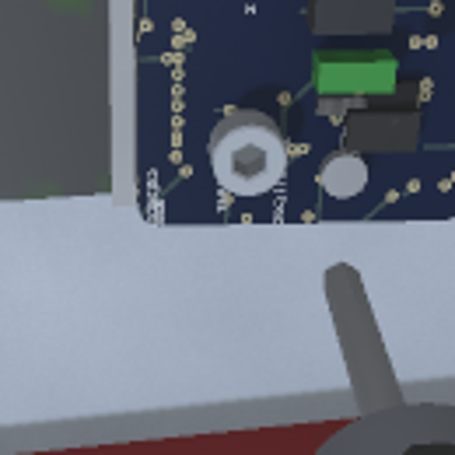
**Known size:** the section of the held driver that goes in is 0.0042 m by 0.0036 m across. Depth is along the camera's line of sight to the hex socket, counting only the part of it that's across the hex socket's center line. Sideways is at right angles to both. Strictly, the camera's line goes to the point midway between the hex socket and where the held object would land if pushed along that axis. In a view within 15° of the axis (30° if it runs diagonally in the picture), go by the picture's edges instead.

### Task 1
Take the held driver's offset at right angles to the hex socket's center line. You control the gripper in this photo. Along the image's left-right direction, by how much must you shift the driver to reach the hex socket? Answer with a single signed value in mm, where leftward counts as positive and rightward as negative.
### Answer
+5 mm

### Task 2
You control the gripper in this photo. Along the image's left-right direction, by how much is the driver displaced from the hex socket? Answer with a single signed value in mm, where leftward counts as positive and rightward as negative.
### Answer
-5 mm

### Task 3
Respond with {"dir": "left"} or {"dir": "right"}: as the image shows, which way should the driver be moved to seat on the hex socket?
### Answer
{"dir": "left"}

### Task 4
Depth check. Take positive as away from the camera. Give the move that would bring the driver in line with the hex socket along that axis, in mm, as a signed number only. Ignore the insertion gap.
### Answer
-6

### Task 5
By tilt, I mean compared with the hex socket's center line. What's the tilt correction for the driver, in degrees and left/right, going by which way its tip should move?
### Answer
2° left
